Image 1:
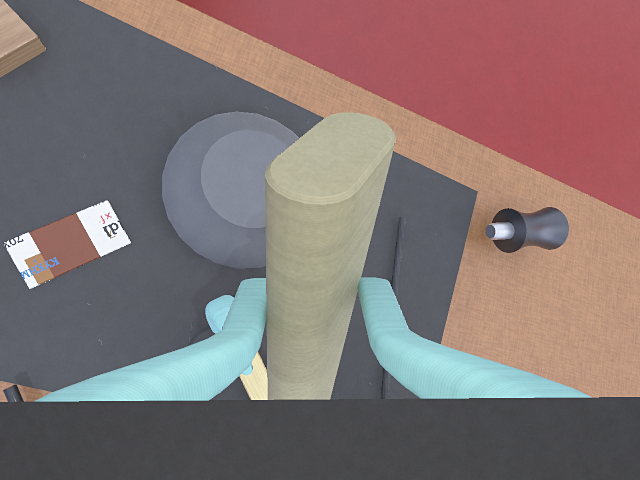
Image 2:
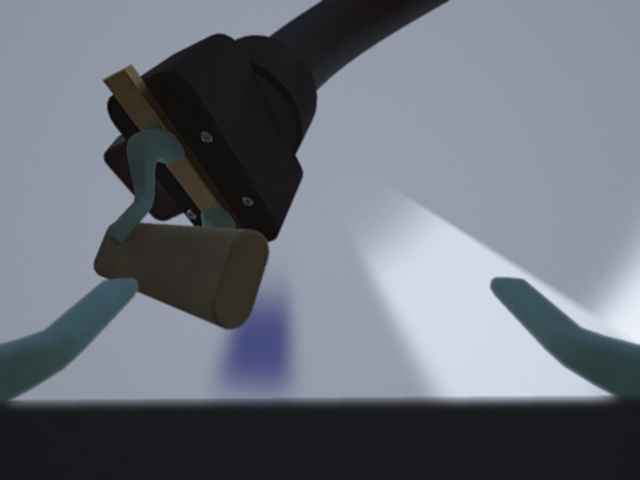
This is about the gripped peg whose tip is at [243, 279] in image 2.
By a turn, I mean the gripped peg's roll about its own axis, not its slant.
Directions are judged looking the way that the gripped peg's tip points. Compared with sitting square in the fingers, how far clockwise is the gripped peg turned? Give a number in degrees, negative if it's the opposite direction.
+28
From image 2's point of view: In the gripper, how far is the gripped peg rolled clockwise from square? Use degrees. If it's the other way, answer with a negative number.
-28
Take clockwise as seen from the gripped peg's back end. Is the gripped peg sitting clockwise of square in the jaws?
yes
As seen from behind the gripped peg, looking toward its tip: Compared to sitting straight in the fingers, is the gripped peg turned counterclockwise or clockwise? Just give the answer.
clockwise
